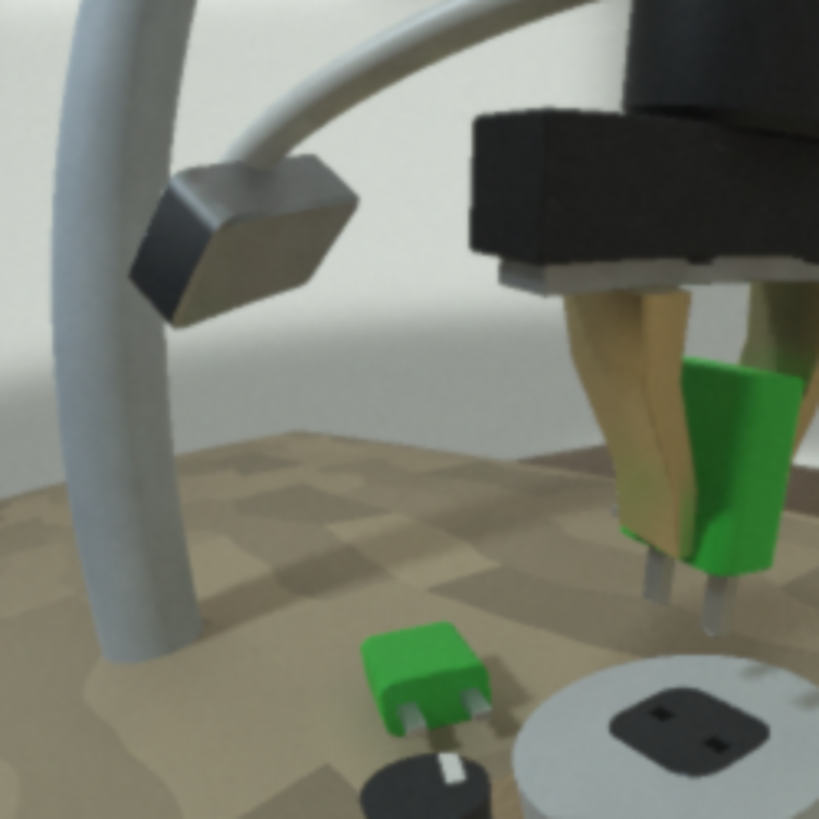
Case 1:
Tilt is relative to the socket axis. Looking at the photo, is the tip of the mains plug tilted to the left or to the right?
To the left.
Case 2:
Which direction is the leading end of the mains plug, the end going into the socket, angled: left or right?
left
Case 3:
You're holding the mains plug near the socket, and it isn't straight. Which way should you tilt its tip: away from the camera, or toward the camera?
away
